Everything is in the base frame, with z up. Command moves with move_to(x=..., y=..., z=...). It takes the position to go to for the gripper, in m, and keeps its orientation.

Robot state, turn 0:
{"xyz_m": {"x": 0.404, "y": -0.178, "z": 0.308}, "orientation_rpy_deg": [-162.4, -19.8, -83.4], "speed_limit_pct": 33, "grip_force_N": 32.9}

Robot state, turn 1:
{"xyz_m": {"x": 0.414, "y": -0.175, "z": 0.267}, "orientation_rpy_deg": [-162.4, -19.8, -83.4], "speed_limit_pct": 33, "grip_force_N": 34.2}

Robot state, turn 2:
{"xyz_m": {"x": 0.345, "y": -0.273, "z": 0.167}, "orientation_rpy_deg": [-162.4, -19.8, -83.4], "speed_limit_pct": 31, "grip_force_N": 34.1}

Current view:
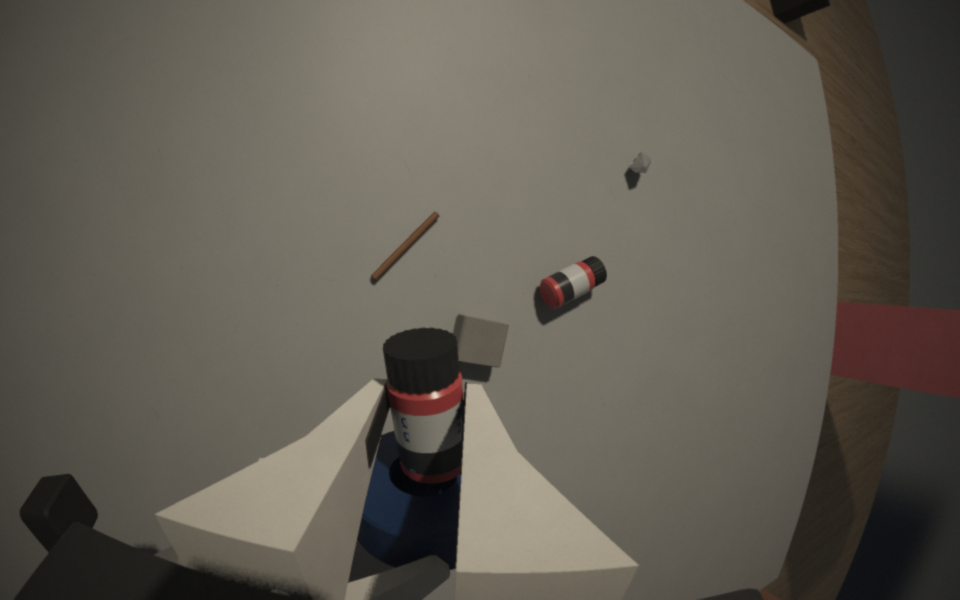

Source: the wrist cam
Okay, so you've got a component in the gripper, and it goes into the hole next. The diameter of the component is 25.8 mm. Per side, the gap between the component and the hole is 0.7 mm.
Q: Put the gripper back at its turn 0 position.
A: move_to(x=0.404, y=-0.178, z=0.308)
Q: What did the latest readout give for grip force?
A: 34.1 N
